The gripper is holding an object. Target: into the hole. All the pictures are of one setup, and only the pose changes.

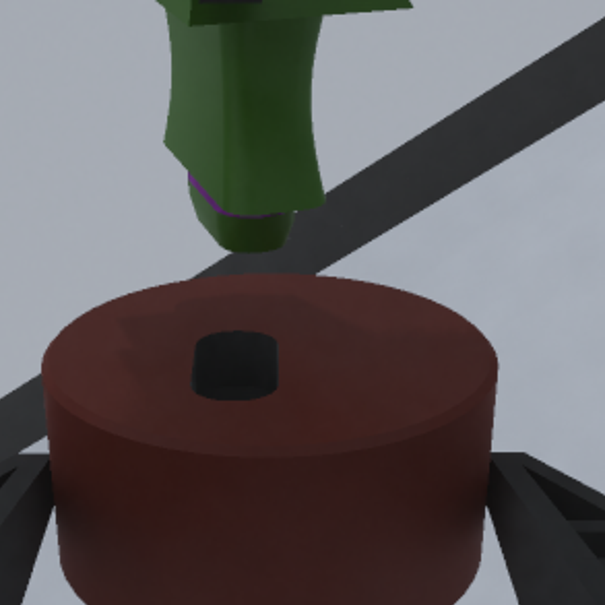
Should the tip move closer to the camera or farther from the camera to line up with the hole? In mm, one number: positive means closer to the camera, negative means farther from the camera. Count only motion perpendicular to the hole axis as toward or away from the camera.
12.5

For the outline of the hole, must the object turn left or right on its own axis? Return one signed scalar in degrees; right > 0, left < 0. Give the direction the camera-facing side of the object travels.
-18

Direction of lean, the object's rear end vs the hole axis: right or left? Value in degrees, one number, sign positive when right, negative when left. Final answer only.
0

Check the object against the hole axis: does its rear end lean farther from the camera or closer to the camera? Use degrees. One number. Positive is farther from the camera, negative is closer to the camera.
-2
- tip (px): (240, 228)
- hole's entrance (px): (235, 363)
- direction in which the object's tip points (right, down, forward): [0.01, 0.85, 0.53]

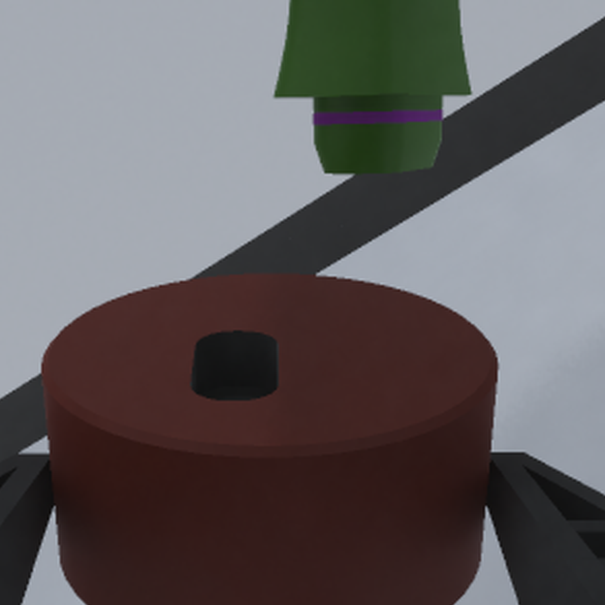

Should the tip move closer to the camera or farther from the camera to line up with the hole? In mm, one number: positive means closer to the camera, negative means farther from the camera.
-2.3

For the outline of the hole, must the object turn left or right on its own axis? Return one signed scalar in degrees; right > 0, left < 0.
24

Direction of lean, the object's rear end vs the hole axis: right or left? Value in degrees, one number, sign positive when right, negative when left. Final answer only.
-1

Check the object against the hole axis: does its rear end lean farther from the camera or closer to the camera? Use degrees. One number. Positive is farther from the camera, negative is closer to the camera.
13
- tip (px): (379, 170)
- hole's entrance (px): (235, 363)
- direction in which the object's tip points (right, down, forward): [0.03, 0.96, 0.29]

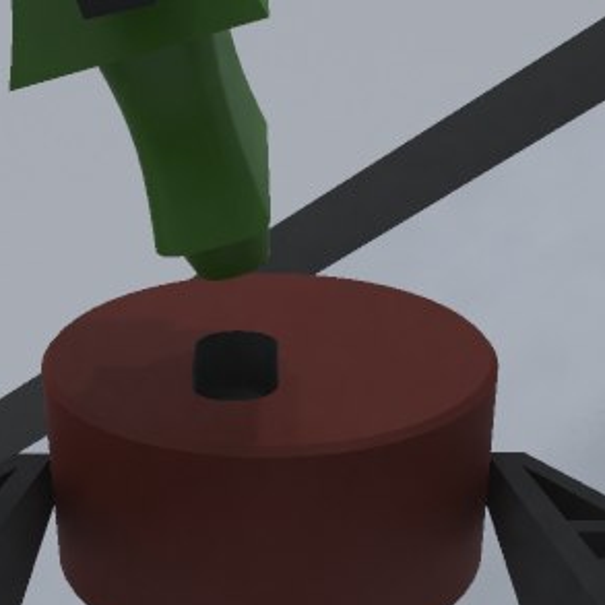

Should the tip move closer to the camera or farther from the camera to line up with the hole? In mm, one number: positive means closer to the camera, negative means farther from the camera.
0.0

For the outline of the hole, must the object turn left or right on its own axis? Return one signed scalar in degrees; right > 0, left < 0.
0

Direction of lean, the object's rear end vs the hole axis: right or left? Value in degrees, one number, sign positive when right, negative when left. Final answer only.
-15

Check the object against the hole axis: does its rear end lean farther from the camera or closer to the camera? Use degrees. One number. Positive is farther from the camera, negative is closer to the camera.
-7
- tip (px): (233, 242)
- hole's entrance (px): (235, 363)
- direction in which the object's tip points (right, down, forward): [0.26, 0.77, 0.58]

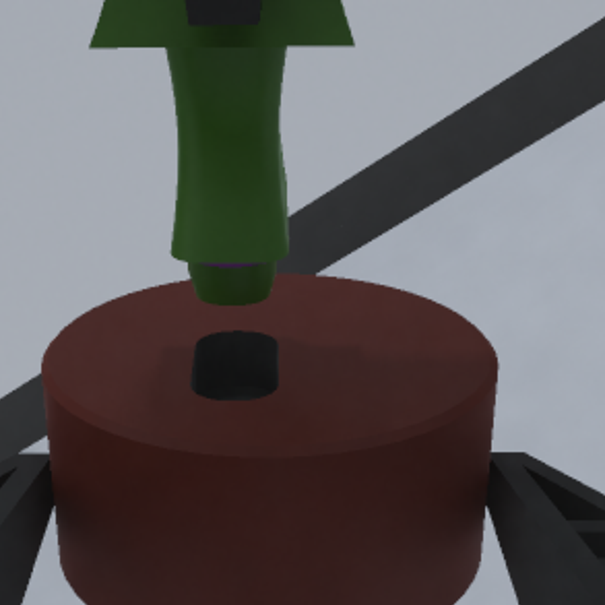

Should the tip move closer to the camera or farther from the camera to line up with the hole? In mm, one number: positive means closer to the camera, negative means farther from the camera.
0.0

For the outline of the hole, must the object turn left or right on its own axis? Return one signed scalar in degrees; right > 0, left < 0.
0

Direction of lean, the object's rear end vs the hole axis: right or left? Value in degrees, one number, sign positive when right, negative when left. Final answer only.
0

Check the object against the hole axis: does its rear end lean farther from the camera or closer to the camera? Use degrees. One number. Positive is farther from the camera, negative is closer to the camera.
0
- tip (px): (234, 278)
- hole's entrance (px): (235, 363)
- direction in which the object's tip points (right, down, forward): [0.01, 0.87, 0.50]
